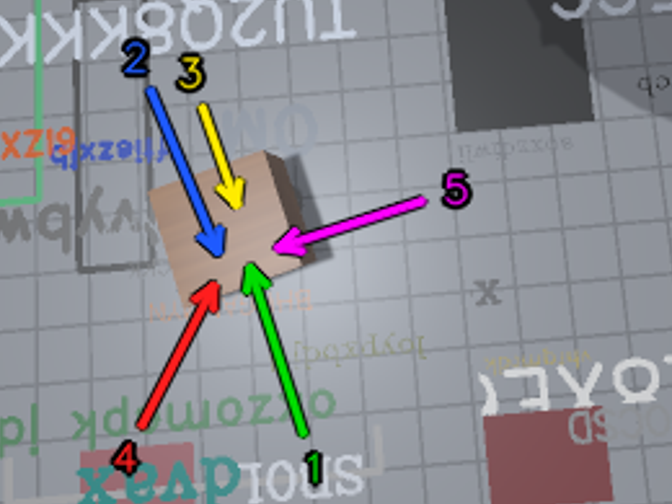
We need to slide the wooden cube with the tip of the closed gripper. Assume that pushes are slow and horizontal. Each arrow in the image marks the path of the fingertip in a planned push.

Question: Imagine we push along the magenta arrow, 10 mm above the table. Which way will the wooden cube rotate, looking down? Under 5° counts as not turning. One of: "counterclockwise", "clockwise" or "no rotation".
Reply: clockwise
